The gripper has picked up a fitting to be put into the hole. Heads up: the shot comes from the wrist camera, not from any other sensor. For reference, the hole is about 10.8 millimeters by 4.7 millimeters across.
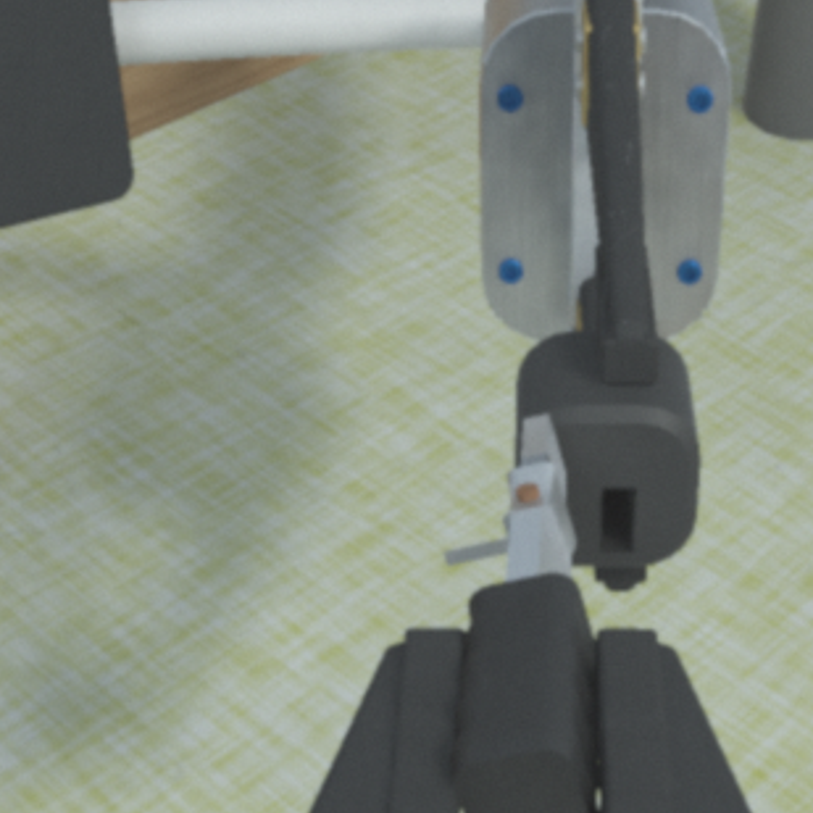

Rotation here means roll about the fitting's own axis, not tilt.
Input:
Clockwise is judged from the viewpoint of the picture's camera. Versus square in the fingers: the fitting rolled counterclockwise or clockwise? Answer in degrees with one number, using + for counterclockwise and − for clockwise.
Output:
14.9
